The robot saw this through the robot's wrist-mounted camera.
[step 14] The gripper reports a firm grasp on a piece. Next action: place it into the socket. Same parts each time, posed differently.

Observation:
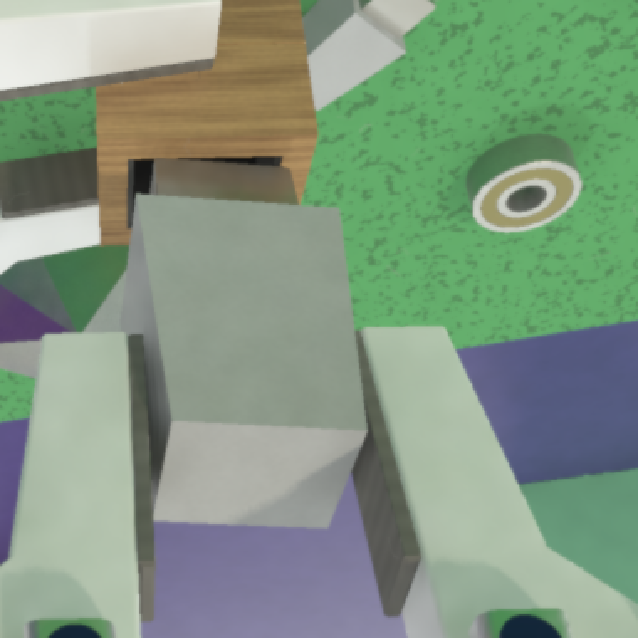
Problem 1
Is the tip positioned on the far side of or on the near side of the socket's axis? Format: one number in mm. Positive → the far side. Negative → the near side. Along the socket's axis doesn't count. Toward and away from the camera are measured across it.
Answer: -1.1
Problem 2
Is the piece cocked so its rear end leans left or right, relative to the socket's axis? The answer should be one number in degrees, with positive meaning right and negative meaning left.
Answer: 2
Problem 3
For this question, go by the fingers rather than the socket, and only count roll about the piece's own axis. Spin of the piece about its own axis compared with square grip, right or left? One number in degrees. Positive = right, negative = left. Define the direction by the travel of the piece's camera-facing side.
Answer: 6
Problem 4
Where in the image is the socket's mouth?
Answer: (201, 194)

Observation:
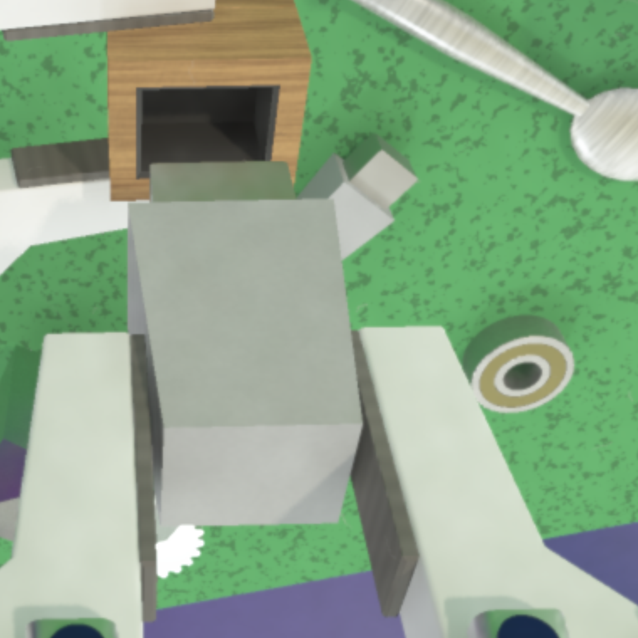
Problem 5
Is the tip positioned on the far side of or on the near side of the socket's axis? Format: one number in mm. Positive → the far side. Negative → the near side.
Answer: 0.0
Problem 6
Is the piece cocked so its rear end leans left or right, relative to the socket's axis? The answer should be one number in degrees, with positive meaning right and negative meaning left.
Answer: 0
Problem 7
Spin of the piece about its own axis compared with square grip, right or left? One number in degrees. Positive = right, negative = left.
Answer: 0
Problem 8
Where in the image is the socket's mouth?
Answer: (205, 133)

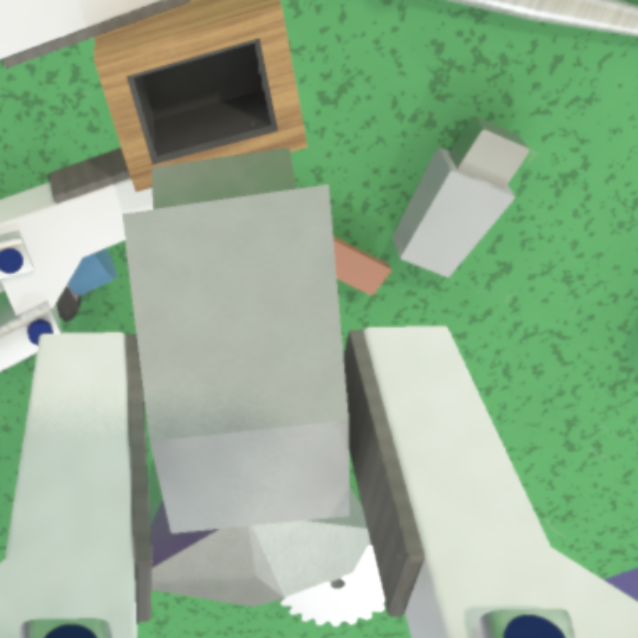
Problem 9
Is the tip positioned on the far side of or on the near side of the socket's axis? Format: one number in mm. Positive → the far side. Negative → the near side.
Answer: 1.4
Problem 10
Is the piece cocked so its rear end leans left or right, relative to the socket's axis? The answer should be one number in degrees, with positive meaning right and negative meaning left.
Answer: -1
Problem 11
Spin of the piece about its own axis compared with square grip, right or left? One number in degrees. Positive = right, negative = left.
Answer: -10
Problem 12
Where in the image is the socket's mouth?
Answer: (203, 104)

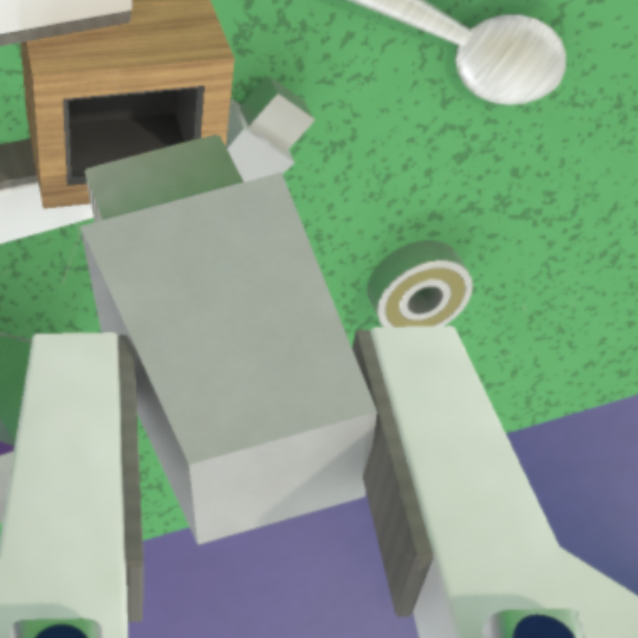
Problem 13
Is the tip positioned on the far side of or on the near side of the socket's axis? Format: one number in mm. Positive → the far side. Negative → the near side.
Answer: -4.2
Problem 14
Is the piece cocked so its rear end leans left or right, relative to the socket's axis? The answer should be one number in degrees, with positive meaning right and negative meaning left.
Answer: 5
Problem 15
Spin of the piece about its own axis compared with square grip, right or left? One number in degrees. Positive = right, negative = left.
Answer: -7
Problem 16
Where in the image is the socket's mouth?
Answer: (133, 137)

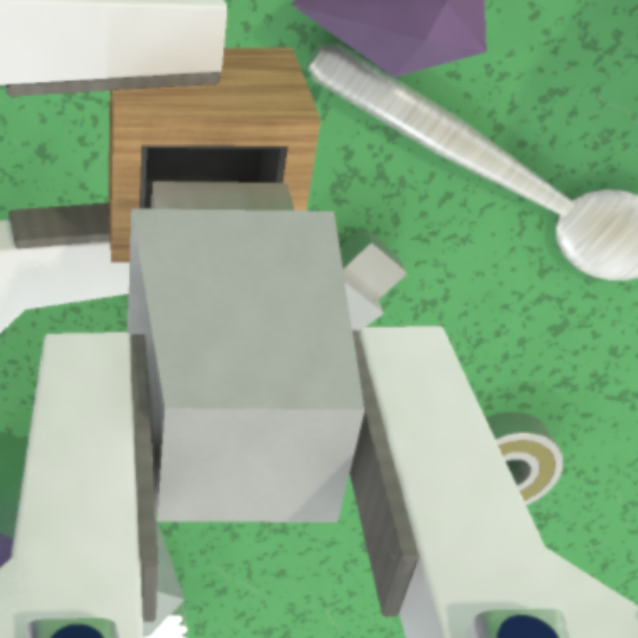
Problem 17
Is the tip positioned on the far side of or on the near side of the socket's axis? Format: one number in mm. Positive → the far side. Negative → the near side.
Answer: 0.0
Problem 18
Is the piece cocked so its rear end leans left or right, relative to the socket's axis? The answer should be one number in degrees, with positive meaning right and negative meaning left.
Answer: -1
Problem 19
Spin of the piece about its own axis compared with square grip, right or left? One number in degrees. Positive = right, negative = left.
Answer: 2
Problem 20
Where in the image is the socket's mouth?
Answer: (210, 194)

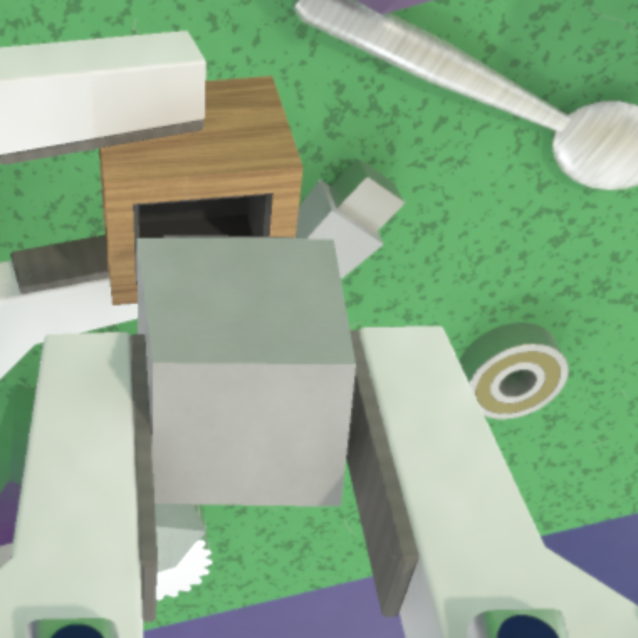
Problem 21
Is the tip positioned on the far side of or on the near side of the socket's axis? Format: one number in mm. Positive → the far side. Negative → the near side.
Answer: -0.8
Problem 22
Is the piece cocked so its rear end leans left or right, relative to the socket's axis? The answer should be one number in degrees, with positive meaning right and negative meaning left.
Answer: -1
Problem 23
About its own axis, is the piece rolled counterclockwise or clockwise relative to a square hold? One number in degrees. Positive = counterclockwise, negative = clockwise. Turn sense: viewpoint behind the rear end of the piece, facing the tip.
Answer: 0
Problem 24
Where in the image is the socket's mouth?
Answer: (202, 240)

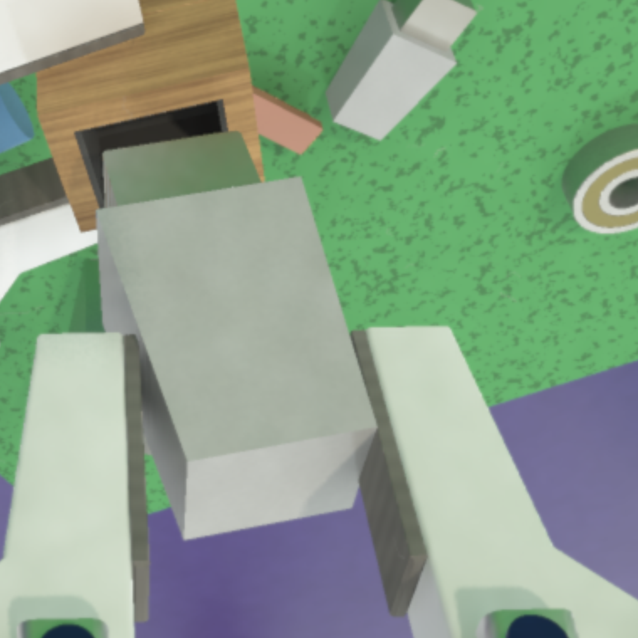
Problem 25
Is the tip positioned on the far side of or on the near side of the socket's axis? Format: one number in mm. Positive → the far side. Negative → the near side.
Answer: -3.6
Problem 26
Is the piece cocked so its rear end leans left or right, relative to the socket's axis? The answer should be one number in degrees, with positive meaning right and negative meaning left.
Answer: 8
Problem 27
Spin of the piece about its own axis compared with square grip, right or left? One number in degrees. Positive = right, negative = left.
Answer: -1
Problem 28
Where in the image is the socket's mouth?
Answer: (157, 157)
